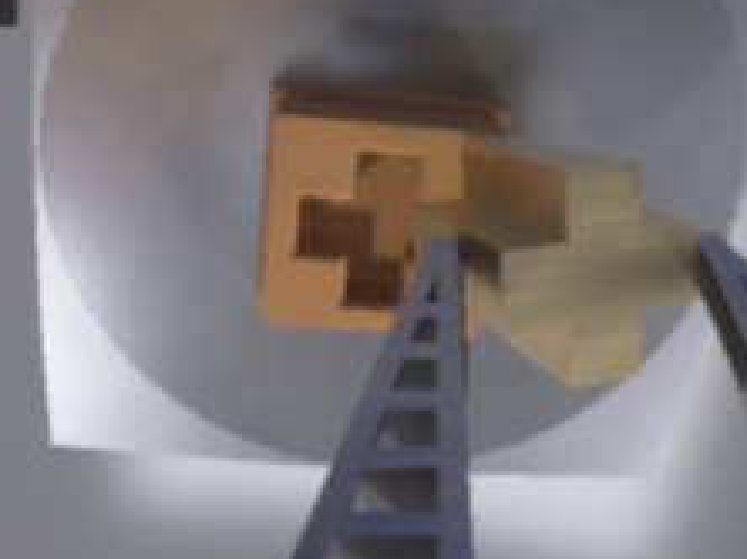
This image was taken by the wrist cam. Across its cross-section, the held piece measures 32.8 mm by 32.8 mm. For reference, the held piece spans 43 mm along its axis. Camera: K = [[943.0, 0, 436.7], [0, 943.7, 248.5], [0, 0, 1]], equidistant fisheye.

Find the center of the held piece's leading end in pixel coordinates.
(495, 225)
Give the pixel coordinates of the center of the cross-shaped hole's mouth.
(380, 232)
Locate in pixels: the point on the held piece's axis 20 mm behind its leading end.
(540, 246)
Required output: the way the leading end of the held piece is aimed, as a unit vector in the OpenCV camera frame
[-0.32, -0.20, 0.93]
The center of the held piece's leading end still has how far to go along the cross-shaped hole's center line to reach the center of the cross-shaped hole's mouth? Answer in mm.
10.0 mm
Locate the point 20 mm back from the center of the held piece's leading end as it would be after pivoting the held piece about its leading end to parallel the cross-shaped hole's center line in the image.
(514, 272)
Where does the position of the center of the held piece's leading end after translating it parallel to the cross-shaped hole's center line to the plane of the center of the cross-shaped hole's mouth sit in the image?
(487, 205)
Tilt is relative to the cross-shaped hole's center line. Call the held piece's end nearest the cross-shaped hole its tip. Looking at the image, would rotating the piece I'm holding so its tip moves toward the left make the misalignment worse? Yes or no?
Yes
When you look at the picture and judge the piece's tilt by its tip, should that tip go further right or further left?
The tip should go further right.
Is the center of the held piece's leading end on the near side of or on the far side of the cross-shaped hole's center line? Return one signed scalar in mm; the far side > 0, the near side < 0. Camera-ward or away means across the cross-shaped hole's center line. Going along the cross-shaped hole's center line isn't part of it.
-0.1
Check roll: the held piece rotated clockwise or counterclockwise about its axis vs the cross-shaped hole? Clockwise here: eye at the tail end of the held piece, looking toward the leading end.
counterclockwise
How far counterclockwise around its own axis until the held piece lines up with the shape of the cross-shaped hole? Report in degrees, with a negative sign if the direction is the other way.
-8
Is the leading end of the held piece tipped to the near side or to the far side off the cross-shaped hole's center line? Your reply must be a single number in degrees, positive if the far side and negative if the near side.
9
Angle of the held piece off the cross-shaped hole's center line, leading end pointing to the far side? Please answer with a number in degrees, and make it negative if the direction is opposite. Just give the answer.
9
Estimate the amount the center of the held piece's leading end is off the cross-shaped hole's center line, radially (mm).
21.8
